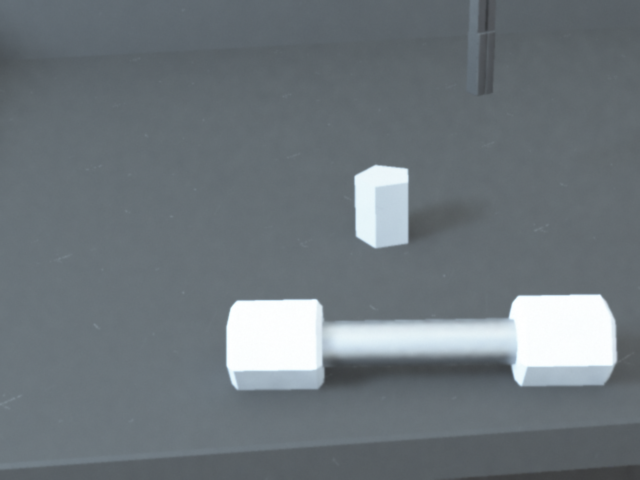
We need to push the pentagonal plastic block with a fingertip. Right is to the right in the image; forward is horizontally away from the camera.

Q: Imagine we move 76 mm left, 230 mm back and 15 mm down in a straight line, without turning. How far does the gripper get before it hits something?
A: All the way
